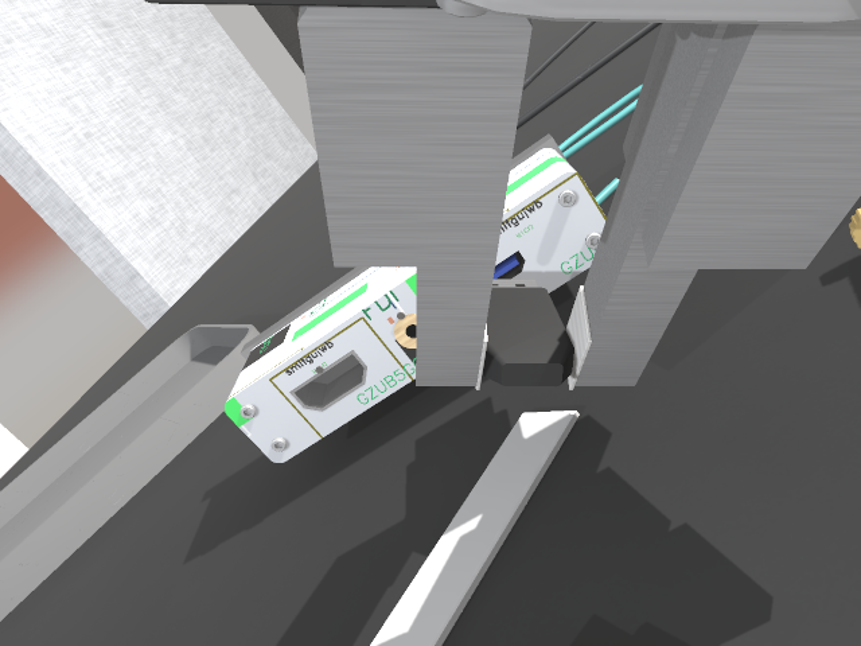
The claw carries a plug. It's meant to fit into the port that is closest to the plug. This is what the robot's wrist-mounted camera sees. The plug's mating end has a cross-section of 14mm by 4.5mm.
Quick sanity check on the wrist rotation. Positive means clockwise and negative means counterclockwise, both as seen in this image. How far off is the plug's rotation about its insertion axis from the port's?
36°

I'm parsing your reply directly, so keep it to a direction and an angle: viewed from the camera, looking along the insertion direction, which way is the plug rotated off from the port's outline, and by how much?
clockwise 36°

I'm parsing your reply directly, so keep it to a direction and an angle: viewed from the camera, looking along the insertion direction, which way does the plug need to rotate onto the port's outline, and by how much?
counterclockwise 36°
